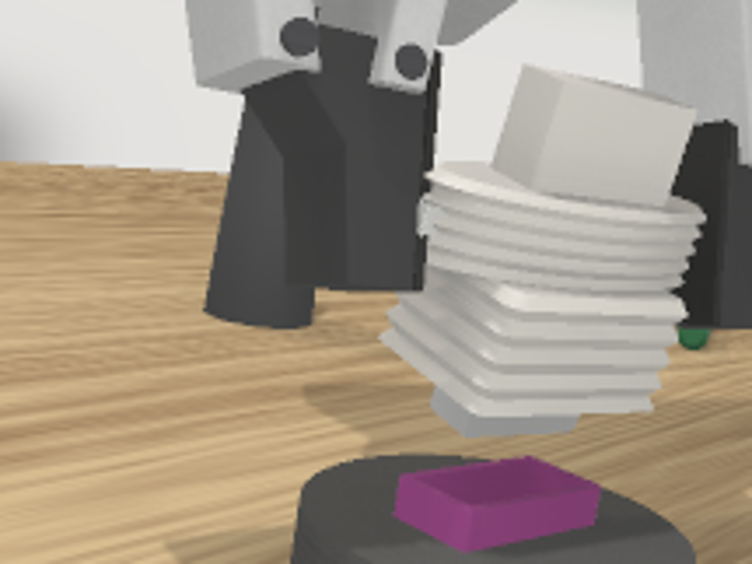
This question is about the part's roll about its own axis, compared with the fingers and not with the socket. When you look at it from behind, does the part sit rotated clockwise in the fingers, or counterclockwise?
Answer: counterclockwise

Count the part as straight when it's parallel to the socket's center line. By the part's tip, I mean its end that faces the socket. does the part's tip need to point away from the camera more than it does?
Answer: no

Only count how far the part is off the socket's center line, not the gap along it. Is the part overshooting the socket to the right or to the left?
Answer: left

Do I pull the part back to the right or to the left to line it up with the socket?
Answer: right

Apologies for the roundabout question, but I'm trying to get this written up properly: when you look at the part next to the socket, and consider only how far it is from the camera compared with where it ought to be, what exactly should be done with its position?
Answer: Move it closer to the camera

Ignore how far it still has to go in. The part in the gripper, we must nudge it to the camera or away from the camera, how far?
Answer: To the camera, 6 mm.

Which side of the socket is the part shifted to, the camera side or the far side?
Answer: The far side, 6 mm.

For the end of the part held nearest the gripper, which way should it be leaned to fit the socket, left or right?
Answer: left

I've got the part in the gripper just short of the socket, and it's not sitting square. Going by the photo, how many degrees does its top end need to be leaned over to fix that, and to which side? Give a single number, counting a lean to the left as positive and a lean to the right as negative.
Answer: 9°

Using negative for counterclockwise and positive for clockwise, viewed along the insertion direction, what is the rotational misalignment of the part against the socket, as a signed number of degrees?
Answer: +5°
